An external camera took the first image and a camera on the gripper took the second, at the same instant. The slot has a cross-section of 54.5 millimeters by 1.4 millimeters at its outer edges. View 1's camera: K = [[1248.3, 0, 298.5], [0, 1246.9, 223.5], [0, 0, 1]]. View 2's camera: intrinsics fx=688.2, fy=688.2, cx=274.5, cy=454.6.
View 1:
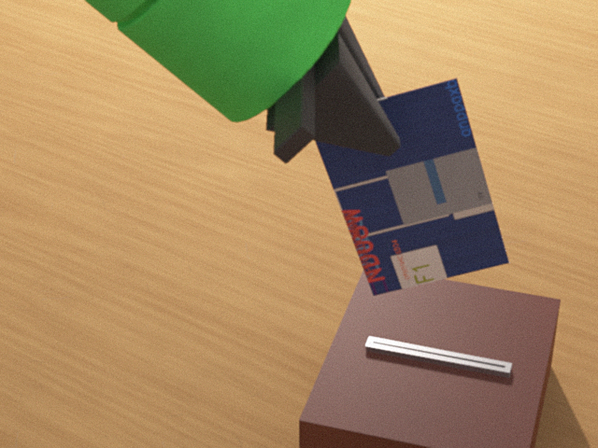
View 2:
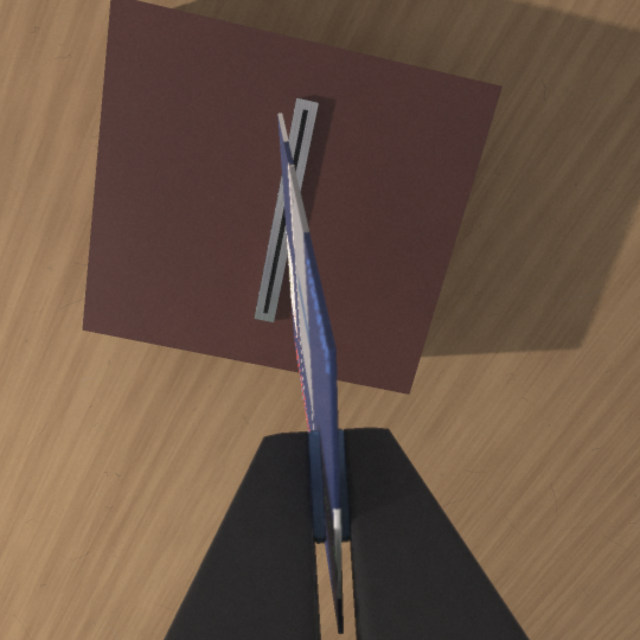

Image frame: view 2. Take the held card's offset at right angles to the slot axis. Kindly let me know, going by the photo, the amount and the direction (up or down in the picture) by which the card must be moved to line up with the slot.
Up, 1.0 mm

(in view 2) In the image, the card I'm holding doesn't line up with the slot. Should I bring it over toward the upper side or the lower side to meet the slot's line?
upper

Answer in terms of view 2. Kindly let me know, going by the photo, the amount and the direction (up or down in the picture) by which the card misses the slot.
Down, 1.0 mm

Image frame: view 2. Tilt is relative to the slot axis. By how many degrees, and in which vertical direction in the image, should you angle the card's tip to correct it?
17° down

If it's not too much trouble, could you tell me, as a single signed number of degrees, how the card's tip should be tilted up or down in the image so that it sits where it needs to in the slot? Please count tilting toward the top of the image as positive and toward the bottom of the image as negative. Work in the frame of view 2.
-17°

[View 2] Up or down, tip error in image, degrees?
Up 17°

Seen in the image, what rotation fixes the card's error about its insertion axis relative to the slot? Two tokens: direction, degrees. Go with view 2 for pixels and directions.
clockwise 17

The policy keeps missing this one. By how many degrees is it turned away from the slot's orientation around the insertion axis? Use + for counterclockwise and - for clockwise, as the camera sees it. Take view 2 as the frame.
17°

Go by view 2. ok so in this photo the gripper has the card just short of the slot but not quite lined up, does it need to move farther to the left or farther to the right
farther to the left

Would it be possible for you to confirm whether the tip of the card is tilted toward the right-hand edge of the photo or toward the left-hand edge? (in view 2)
It is tilted toward the left-hand edge.

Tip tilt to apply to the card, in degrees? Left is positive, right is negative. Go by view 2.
-4°
